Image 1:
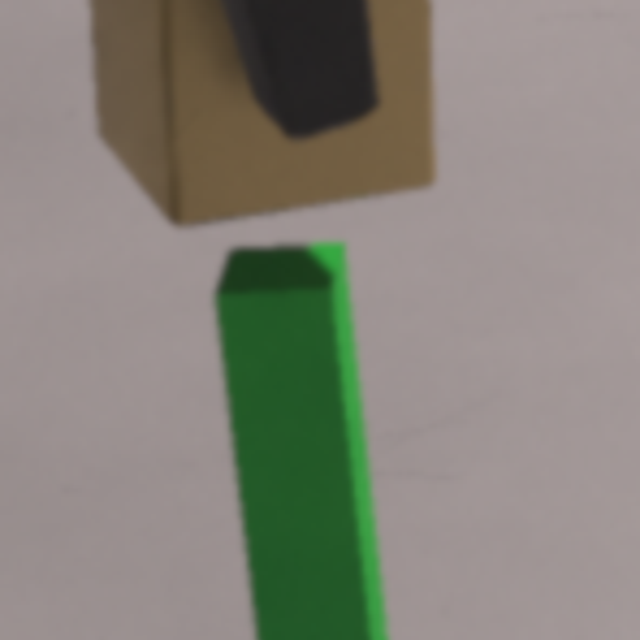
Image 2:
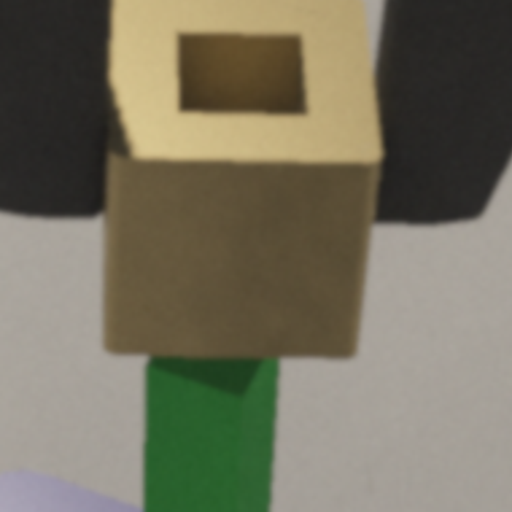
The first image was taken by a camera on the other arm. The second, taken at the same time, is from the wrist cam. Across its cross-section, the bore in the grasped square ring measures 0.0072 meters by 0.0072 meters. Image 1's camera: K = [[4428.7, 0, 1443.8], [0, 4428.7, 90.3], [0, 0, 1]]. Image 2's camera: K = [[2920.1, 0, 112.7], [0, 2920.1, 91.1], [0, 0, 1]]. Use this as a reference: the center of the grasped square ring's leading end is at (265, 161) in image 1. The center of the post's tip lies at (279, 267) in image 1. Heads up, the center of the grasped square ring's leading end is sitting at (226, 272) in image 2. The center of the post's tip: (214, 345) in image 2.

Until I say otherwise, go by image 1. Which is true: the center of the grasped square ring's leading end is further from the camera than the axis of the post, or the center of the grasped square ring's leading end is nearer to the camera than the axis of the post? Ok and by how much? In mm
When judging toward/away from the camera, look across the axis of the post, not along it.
nearer, 0.6 mm

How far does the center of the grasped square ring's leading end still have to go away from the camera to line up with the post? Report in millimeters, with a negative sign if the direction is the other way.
0.6
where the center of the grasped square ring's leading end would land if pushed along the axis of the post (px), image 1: (278, 272)

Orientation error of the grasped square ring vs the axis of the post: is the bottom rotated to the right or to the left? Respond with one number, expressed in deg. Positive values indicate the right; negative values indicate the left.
-4

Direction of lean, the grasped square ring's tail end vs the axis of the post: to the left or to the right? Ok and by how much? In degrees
right, 4 degrees
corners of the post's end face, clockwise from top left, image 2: (186, 293), (282, 325), (242, 398), (144, 364)
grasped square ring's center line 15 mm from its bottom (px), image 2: (240, 77)
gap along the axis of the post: 6.7 mm

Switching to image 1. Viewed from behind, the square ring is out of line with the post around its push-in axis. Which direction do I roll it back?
Clockwise

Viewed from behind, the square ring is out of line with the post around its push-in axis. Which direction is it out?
Counterclockwise
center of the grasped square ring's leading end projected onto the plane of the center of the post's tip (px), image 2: (223, 348)

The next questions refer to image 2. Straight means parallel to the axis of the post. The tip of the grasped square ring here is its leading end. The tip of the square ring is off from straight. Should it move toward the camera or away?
away

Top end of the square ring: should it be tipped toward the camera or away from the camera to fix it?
toward
